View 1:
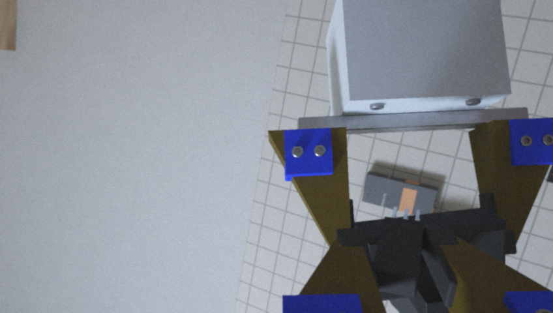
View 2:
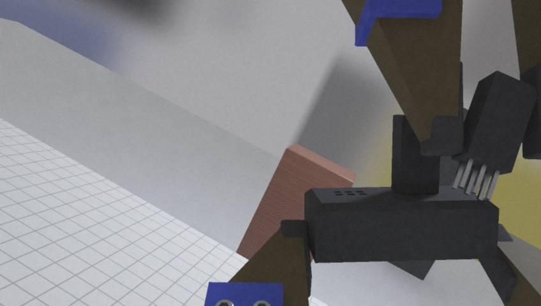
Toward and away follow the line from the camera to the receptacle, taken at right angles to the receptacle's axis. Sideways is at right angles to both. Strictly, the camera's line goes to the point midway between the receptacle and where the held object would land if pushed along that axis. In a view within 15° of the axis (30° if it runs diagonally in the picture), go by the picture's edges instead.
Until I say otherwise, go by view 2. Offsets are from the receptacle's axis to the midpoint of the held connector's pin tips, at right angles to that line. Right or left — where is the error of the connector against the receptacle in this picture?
Right

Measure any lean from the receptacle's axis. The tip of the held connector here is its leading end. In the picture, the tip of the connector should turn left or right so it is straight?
right

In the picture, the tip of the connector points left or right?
left

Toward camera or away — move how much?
14 mm away from the camera.

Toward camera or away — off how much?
14 mm toward the camera.

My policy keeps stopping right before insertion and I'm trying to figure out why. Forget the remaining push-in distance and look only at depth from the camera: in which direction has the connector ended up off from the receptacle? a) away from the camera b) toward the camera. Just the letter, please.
b

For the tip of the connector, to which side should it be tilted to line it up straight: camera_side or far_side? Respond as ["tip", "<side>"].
["tip", "far_side"]

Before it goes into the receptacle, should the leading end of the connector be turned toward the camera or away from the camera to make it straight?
away

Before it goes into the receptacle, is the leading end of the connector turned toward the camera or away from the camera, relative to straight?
toward
